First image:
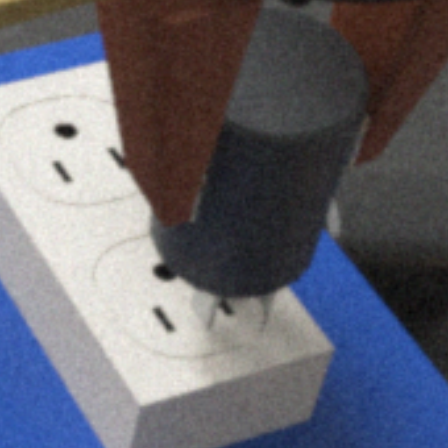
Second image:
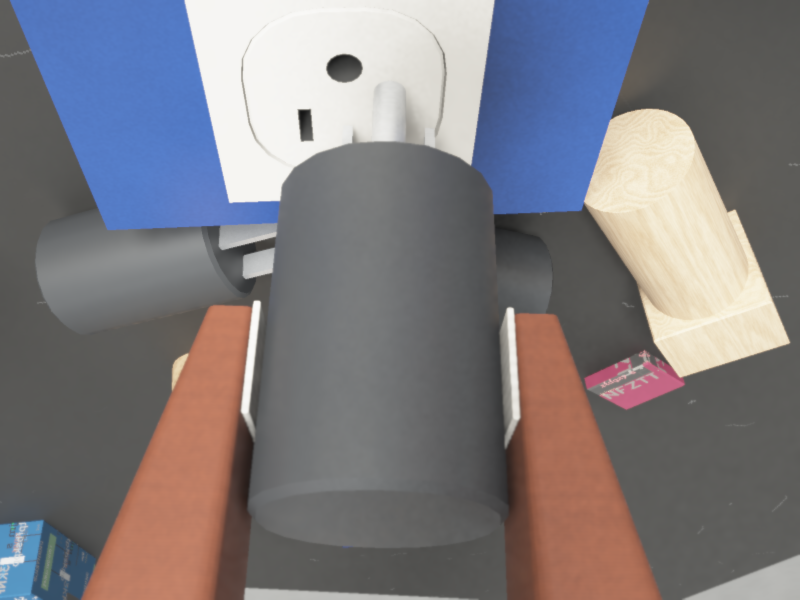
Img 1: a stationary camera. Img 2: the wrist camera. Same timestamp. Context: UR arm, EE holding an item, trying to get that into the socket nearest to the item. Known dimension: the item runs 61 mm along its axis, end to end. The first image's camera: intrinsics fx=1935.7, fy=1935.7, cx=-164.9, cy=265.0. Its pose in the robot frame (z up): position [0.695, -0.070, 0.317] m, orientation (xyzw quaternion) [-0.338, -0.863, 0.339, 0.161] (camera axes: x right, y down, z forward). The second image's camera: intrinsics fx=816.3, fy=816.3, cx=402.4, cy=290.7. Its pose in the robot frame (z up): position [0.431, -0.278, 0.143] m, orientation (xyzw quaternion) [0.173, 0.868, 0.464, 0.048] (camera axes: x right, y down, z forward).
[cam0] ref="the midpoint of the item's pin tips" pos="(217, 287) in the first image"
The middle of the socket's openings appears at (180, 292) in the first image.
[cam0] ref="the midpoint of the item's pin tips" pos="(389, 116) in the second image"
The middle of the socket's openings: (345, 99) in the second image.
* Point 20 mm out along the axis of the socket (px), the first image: (199, 218)
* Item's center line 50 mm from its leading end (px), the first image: (264, 115)
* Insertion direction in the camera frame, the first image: [-0.05, 0.69, 0.72]
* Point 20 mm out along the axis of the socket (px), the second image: (351, 199)
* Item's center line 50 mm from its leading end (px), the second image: (380, 428)
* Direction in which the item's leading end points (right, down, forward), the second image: [0.01, -0.87, 0.49]
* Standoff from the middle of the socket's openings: 1.5 mm
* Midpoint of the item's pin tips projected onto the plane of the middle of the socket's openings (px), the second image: (388, 109)
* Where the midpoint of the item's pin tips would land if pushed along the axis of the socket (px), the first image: (215, 293)

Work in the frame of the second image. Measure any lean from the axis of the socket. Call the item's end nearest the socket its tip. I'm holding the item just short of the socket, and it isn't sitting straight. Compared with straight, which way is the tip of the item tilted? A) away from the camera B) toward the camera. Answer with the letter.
B

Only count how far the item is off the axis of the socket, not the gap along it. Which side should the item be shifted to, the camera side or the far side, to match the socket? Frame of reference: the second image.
The camera side, 2.7 mm.

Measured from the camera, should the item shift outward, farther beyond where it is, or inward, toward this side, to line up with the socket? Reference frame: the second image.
Inward

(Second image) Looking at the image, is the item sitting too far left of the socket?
No

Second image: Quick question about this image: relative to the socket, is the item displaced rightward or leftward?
It's displaced rightward.

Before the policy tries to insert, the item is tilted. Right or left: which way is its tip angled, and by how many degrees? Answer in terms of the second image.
Right, 5 degrees

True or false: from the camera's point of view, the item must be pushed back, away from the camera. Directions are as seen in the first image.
False

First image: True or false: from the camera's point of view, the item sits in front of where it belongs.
False

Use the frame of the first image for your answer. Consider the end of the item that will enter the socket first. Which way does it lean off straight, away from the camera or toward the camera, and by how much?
Away from the camera, 8°
